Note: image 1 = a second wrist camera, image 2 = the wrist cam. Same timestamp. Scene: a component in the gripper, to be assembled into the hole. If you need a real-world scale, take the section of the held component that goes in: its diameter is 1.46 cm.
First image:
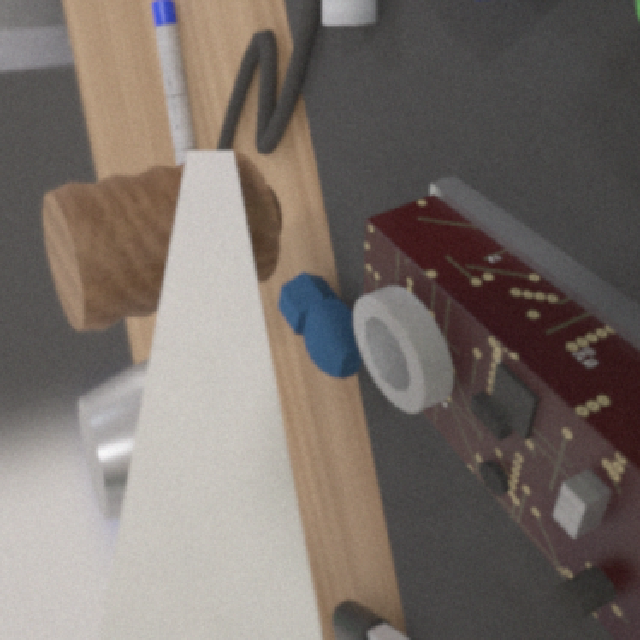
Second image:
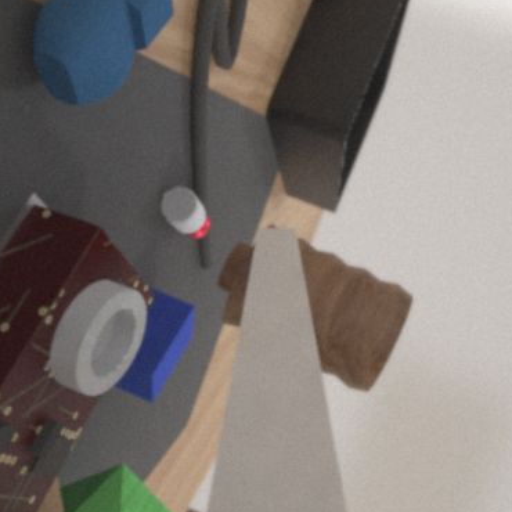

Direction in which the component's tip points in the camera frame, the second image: [-0.89, -0.43, 0.15]
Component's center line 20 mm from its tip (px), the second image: (293, 295)
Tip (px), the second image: (230, 264)
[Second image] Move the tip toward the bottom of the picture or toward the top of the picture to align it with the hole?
Down
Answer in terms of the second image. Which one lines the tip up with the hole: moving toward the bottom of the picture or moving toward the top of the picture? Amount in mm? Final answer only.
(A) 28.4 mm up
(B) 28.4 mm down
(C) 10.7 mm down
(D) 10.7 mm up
B
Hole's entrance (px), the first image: (385, 354)
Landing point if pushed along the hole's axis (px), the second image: (200, 254)
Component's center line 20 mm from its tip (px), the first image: (189, 230)
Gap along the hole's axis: 9.4 mm
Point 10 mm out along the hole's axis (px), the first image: (344, 371)
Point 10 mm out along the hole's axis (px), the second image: (152, 357)
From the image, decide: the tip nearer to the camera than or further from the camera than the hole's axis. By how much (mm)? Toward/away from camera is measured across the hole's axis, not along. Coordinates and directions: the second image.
27.8 mm further
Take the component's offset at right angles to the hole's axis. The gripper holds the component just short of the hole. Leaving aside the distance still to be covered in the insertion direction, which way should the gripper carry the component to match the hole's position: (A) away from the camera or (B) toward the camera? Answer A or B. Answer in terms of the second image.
B
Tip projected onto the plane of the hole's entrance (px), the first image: (302, 199)
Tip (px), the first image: (266, 211)
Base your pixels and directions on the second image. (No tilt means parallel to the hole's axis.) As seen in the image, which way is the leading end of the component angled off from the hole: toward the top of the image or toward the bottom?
top
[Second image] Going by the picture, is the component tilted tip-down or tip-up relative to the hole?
tip-up
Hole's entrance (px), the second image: (115, 342)
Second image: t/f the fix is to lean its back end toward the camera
true
